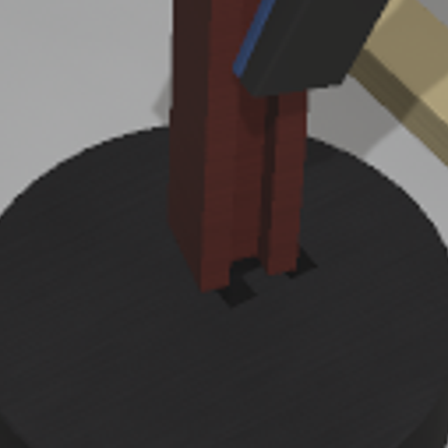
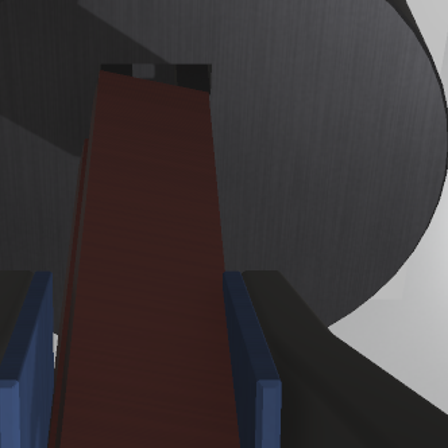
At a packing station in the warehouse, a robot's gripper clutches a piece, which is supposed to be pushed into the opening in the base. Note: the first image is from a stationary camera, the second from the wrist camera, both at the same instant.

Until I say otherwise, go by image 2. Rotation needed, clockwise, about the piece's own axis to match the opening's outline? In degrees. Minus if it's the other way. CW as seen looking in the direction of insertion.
-12.2
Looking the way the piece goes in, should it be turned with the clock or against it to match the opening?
Against it
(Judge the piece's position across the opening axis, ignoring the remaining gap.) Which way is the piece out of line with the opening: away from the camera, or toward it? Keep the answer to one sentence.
It is out of line away from the camera.
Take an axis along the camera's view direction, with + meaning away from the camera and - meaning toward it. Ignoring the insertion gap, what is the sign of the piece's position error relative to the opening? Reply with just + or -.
+
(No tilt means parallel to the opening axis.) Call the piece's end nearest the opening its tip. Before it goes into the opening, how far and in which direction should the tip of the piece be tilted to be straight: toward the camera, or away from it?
3.3° toward the camera
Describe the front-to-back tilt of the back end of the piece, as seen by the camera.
Leaning toward the camera
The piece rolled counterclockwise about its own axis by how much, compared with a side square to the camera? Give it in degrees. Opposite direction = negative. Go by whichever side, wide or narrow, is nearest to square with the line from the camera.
-11.1
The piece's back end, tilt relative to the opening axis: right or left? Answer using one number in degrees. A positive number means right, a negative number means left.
-0.6
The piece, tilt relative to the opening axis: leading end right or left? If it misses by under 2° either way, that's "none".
none
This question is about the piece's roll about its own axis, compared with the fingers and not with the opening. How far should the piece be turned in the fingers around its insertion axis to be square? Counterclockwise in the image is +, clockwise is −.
12.2°
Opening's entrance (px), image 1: (246, 254)
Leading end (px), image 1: (231, 245)
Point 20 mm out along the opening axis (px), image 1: (245, 179)
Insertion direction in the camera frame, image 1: [0.20, 0.63, 0.75]
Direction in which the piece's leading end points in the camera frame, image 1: [0.15, 0.66, 0.73]
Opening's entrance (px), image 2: (154, 113)
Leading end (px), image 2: (142, 129)
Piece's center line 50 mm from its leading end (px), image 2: (137, 328)
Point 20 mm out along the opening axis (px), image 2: (155, 184)
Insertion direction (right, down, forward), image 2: [0.00, -0.57, 0.82]
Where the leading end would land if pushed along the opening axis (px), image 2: (142, 123)
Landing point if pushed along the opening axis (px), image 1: (231, 251)
